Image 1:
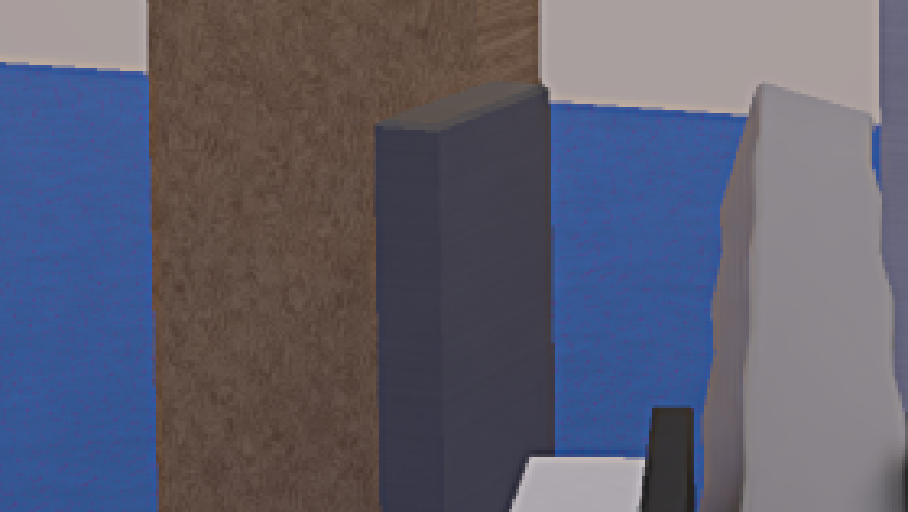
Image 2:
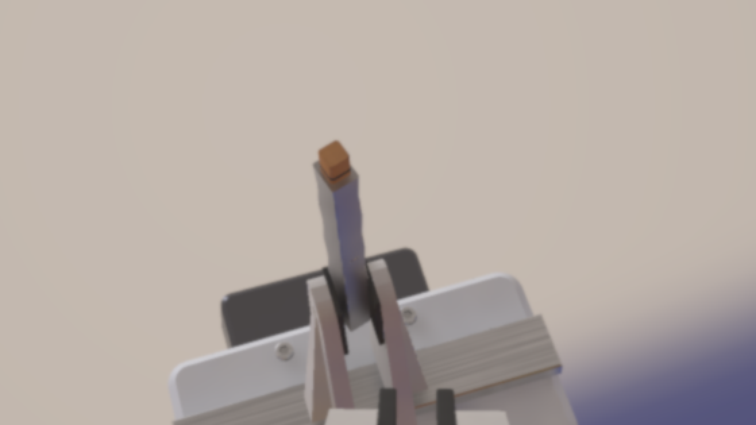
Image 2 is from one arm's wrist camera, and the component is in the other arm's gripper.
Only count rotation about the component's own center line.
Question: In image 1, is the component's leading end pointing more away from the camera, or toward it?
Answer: Away
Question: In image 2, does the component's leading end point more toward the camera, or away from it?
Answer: Toward
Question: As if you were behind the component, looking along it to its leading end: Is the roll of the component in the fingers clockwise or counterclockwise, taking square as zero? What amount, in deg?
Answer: 17 degrees clockwise
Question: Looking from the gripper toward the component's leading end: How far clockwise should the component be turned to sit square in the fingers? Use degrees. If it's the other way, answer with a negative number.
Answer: -17
